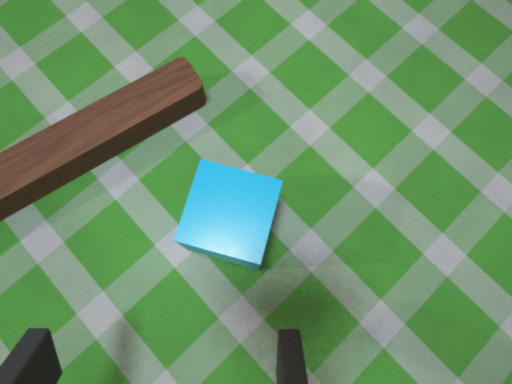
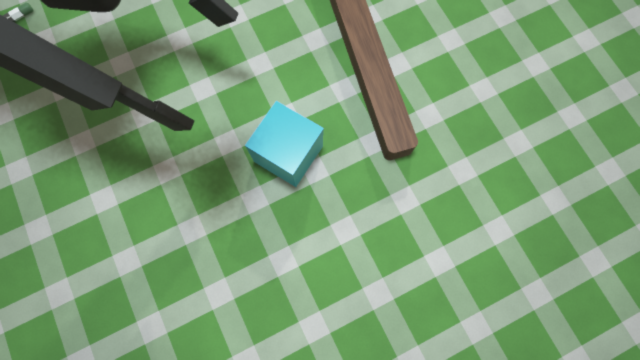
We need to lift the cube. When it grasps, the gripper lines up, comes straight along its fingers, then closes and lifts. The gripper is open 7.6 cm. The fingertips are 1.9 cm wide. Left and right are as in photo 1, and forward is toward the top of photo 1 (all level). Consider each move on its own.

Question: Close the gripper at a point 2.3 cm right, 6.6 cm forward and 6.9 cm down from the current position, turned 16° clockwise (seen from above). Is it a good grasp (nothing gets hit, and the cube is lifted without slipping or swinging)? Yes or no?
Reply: Yes

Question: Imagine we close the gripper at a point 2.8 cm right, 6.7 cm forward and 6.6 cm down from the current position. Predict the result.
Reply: It's held firmly, and lifts cleanly.

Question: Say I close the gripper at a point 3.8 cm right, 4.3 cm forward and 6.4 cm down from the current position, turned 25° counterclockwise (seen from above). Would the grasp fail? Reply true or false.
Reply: true

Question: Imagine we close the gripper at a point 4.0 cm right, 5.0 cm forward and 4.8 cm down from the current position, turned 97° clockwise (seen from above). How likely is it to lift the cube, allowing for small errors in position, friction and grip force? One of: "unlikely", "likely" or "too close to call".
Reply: likely

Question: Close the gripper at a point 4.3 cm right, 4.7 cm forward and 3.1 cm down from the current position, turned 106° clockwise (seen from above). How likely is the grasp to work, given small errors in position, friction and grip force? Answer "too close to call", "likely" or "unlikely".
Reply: too close to call

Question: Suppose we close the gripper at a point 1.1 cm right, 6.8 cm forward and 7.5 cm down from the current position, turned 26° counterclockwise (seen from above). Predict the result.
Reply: A finger hits the table on the way in.

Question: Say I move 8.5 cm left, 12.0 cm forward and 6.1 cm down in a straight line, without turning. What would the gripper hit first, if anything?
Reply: The cube

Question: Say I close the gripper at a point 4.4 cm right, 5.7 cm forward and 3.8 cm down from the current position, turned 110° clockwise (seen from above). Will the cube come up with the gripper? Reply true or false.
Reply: true

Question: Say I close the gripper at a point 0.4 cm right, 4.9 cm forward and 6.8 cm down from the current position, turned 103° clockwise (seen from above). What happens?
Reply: It's held firmly, and lifts cleanly.

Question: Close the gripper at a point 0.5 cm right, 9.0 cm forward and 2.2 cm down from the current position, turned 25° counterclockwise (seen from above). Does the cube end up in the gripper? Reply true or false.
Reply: false
